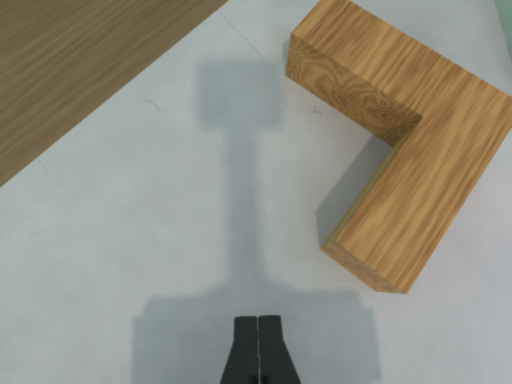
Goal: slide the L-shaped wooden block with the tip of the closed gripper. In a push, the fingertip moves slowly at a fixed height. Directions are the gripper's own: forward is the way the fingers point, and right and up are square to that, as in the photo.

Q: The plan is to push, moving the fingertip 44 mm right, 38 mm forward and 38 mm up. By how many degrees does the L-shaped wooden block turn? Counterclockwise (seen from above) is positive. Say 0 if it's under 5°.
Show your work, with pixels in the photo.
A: The push goes from (257, 322) to (357, 181).
In the photo, it goes mostly up.
The center of mass is at (392, 132).
The push's line passes through the center of mass.
Pushing up, through the center of mass, slides it with almost no turn.
Answer: 0
